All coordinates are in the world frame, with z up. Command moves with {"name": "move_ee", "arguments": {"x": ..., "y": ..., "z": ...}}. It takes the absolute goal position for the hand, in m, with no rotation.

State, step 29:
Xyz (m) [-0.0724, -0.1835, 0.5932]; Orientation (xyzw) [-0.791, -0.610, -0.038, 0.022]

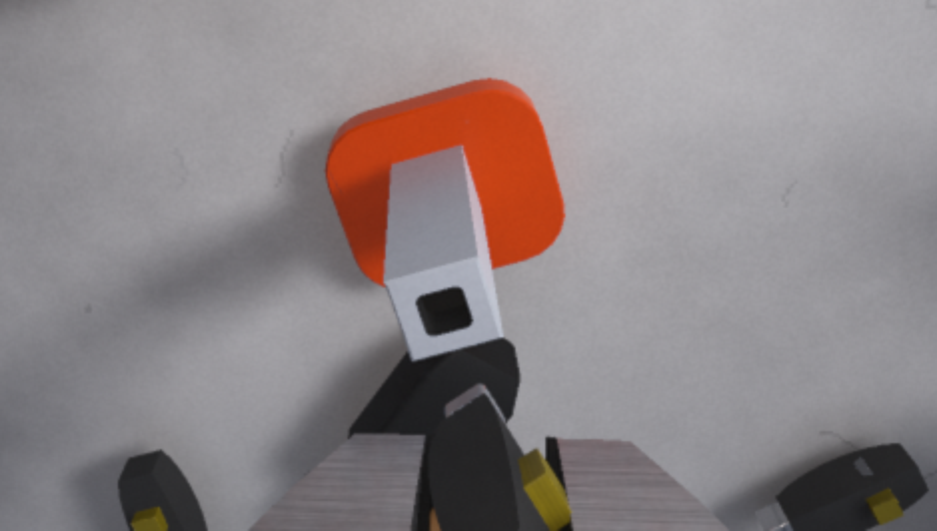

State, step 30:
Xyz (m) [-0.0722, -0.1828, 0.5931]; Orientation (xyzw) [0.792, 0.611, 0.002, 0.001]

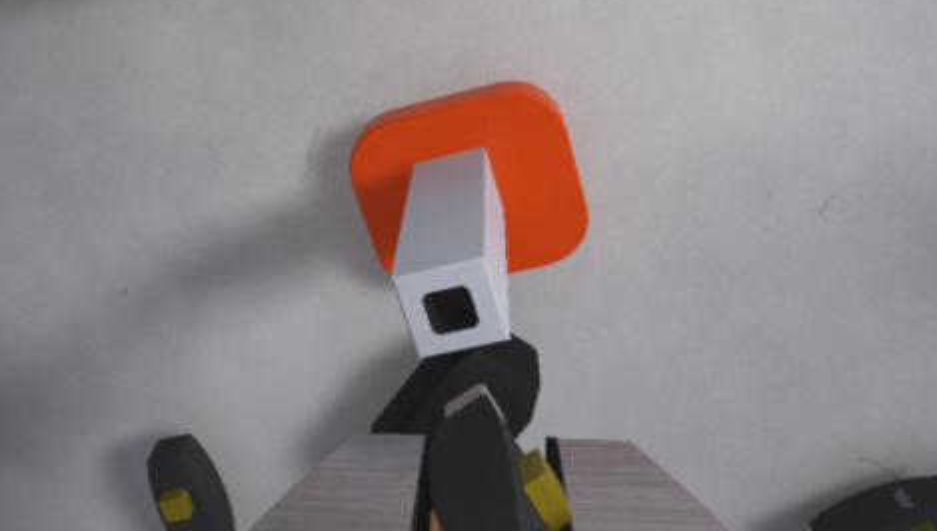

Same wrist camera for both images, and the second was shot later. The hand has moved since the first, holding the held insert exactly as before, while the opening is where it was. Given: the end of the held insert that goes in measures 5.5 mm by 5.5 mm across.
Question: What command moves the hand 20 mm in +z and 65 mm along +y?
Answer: {"name": "move_ee", "arguments": {"x": -0.0722, "y": -0.1178, "z": 0.6131}}

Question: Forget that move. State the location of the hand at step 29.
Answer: [-0.0724, -0.1835, 0.5932]

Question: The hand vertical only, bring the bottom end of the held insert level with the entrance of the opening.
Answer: {"name": "move_ee", "arguments": {"x": -0.0722, "y": -0.1828, "z": 0.5841}}
